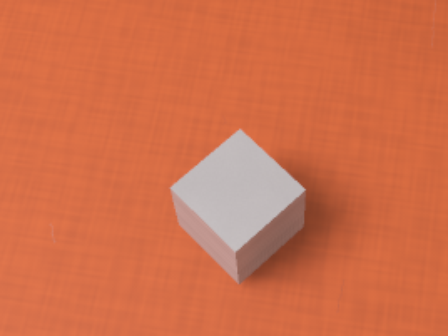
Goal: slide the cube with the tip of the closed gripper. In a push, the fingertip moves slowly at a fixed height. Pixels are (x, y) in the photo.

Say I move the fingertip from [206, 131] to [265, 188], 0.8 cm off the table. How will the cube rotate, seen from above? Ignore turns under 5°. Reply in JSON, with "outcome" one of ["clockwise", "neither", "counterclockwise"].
{"outcome": "clockwise"}
